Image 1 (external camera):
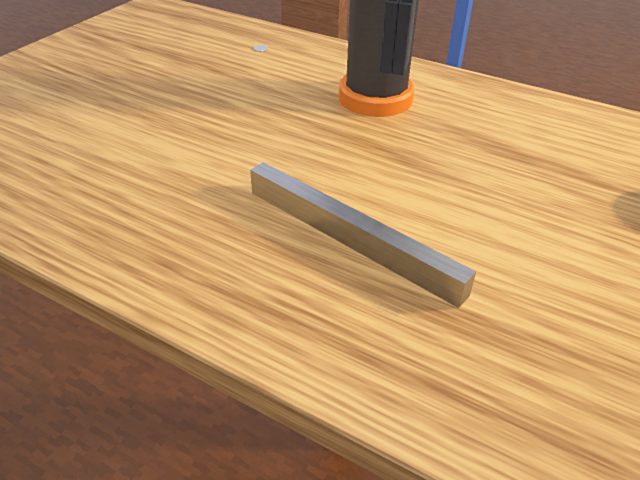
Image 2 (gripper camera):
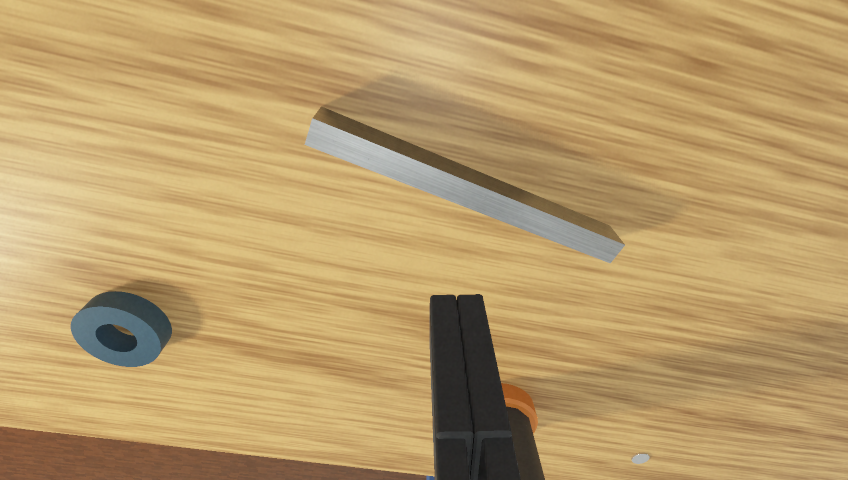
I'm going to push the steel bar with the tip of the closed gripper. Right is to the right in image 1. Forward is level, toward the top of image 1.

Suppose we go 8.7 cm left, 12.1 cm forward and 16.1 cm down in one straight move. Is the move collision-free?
No
